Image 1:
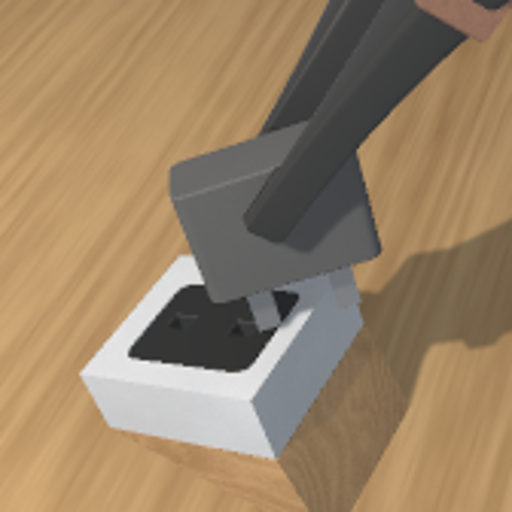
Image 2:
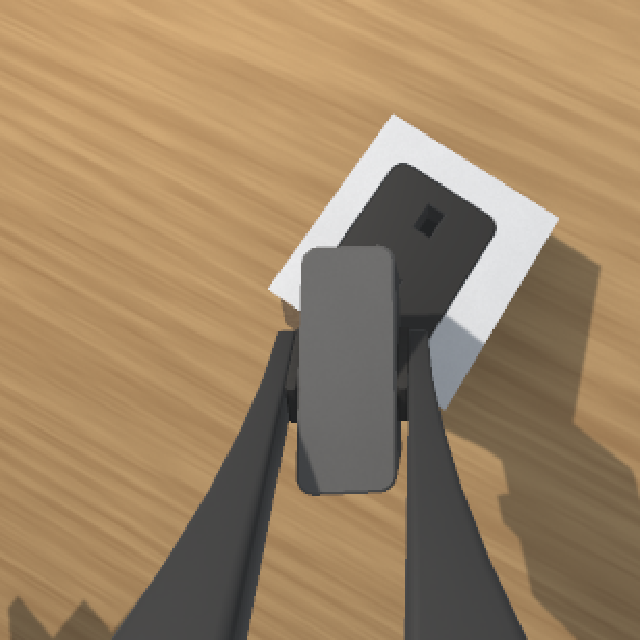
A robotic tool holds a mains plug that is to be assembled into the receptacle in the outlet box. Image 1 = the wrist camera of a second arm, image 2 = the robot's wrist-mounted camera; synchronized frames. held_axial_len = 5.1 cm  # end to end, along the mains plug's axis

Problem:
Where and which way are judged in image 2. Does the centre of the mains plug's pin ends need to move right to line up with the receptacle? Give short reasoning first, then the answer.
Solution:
Tip at (366, 361), receptacle at (407, 253)
Gap along the axis ≈ 1.5 mm
Pushed straight in, it lands at (366, 361)
Its miss has a component of 38.4 px left
Scale that way ≈ 3.73 px/mm
Offset = 38.4 / 3.73 = 10.3 mm
So: Yes
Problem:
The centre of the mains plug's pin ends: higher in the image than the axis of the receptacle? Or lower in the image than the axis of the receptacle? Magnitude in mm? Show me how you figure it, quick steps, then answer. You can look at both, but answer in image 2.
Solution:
Tip at (366, 361), receptacle at (407, 253)
Gap along the axis ≈ 1.5 mm
Pushed straight in, it lands at (366, 361)
Its miss has a component of 107.9 px down in the image
Scale that way ≈ 3.82 px/mm
Offset = 107.9 / 3.82 = 28.2 mm
So: Lower, 28.2 mm
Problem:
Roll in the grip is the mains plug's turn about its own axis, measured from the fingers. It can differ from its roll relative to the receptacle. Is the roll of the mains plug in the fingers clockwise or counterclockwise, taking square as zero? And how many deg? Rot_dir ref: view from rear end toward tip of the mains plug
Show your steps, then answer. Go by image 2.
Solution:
Across its tip, its midline runs from (366, 305) to (366, 420)
Square in the fingers, that would run from (367, 305) to (364, 420)
So it's rolled about 1° counterclockwise
So: Counterclockwise, 1 degree
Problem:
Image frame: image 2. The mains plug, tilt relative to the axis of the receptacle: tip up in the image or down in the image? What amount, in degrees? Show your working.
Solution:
Tip at (366, 361)
50 mm back along its center line: (347, 364)
If it were straight, that would be at (352, 357)
The difference has a component of 7.2 px down in the image
At about 5.45 px/mm, that's 7.2 / 5.45 = 1.3 mm
Its rear end leans asin(1.3 / 50) = 1° that way, so its tip points up in the image
So: Up, 1 degree
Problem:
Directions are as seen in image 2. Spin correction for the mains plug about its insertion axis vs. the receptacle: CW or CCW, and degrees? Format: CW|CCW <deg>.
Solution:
CW 35
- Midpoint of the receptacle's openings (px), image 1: (212, 324)
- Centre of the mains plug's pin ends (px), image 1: (309, 314)
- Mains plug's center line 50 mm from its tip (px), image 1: (257, 156)
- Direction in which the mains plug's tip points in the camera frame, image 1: [0.32, 0.74, 0.59]
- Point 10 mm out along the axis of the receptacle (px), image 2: (407, 247)
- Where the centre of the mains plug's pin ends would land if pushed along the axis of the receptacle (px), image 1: (311, 318)
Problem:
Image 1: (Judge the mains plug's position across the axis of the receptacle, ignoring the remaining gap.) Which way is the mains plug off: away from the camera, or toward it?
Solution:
toward
